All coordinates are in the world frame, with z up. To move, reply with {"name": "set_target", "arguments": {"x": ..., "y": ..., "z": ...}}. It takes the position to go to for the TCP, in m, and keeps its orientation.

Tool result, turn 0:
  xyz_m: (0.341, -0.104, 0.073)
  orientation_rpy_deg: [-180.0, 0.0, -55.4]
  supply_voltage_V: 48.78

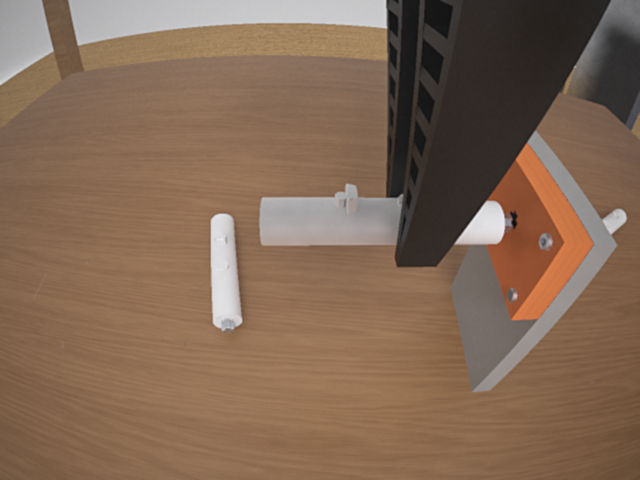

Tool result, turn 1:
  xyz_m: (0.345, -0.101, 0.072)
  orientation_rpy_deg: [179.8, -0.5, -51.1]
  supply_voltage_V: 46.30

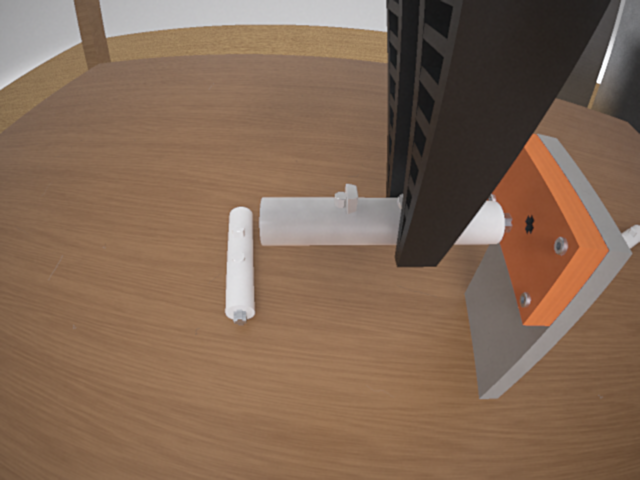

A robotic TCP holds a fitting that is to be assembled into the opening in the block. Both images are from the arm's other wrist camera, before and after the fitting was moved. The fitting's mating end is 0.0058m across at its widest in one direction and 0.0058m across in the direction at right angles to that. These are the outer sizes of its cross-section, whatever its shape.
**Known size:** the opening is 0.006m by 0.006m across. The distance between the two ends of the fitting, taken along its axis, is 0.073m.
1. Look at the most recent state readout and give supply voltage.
46.30 V
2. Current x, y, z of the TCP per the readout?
(0.345, -0.101, 0.072)
